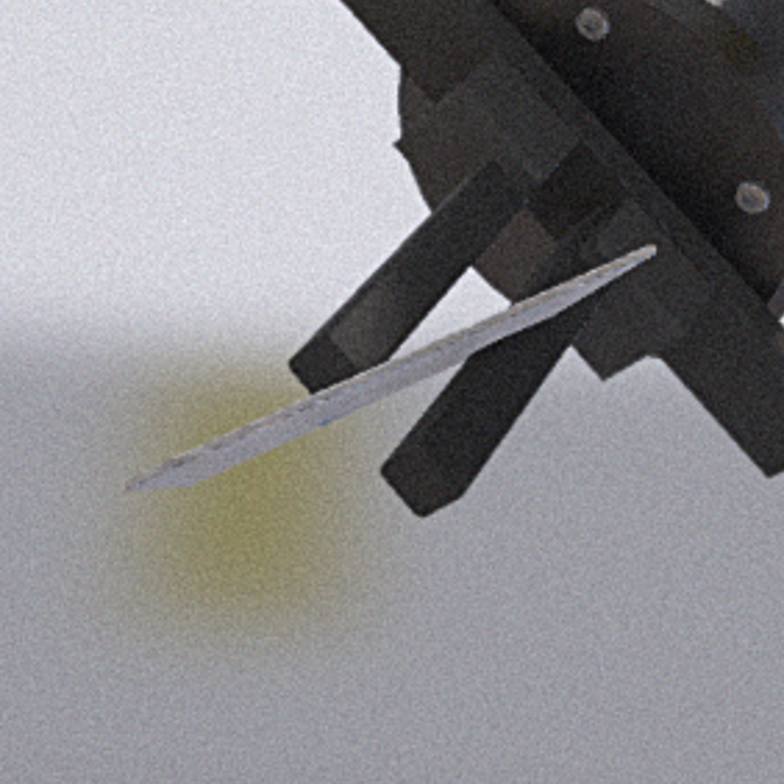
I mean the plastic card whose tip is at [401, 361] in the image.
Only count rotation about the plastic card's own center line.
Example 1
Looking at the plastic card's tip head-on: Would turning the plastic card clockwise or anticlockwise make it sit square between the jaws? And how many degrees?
19.8° anticlockwise
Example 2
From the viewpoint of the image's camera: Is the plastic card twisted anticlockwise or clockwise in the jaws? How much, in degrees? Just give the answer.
19.8° clockwise
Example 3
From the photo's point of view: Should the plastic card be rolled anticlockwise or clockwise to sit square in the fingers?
Anticlockwise
